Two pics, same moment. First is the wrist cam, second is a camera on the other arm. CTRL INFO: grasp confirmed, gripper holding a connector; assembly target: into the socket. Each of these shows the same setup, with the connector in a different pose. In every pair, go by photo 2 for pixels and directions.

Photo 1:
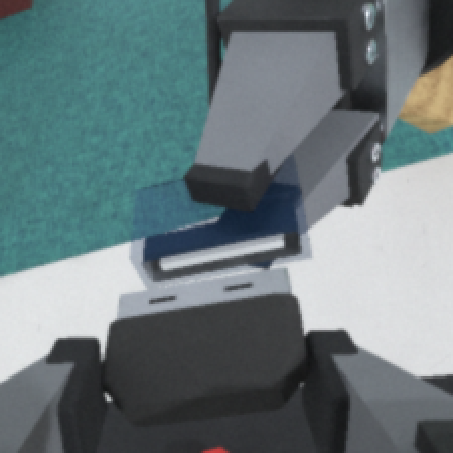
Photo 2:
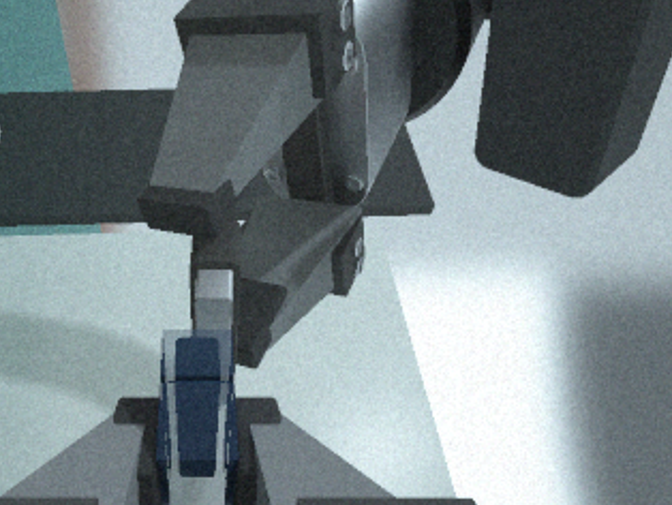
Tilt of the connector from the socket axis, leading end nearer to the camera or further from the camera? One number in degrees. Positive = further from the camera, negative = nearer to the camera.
-1
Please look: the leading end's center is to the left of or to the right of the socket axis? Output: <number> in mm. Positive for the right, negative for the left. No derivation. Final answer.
3
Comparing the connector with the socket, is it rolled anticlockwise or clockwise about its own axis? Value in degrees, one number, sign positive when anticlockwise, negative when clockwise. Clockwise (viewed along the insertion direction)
-1
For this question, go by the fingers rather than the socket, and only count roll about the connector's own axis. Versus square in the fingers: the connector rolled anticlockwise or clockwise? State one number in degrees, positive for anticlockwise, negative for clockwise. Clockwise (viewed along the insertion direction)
14

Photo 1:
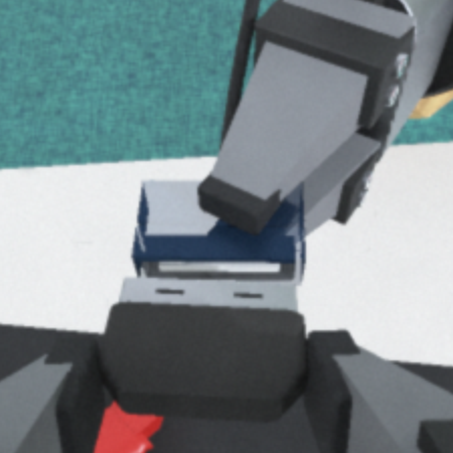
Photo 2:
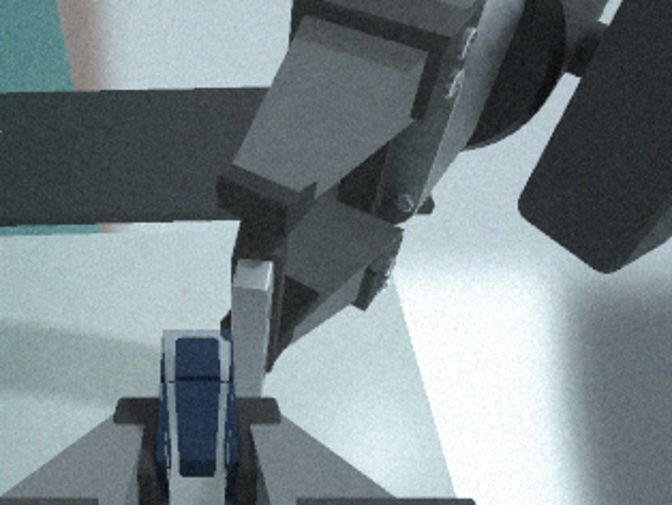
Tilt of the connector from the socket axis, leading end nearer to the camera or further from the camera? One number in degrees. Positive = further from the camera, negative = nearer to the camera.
-1
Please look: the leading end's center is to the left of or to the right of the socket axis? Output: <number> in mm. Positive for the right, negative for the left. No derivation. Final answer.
10
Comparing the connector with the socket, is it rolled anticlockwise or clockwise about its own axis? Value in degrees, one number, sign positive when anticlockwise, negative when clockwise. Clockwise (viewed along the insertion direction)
-3
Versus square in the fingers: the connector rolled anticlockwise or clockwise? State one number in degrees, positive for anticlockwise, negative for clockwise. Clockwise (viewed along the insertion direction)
-1

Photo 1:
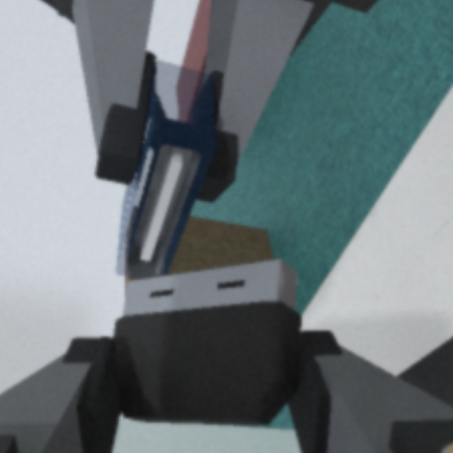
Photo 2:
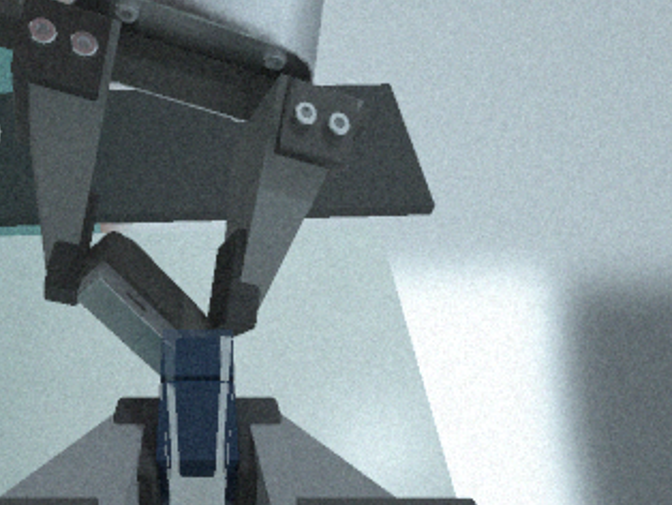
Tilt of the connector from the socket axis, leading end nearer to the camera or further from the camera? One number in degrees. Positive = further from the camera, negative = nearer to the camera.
-20
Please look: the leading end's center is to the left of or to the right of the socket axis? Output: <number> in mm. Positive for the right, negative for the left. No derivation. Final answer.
-9
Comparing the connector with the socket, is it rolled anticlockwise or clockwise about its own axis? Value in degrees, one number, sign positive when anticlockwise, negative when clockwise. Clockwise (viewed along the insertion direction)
-41
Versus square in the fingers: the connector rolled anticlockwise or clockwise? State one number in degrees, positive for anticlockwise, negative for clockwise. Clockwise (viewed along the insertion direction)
32

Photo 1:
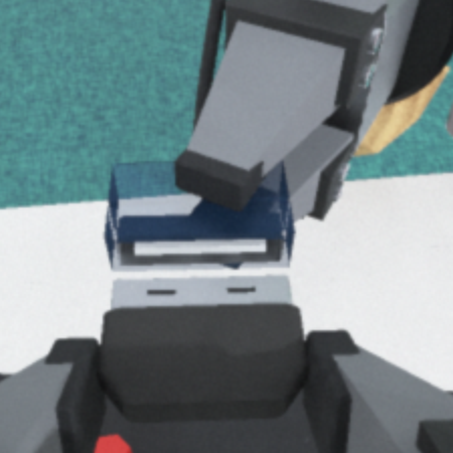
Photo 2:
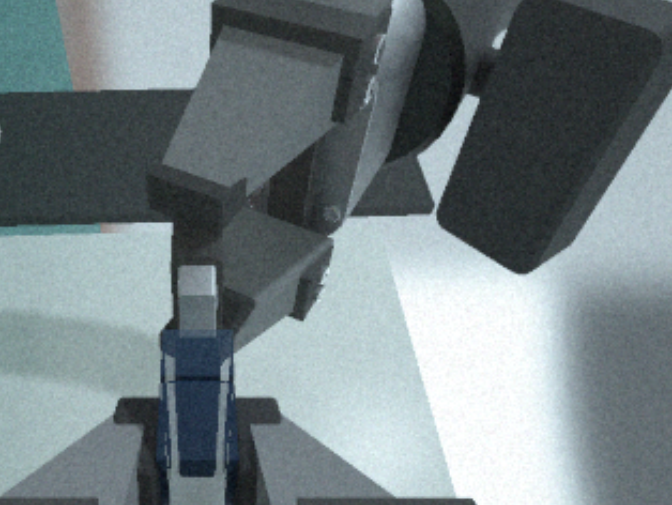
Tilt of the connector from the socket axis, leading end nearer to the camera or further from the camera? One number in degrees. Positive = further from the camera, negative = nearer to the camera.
0
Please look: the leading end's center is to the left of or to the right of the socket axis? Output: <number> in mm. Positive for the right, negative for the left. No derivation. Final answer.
0
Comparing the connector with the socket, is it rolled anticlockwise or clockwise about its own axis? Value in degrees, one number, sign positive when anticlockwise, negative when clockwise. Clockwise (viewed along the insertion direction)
0
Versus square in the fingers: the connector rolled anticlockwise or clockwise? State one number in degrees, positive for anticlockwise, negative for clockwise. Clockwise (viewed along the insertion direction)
0
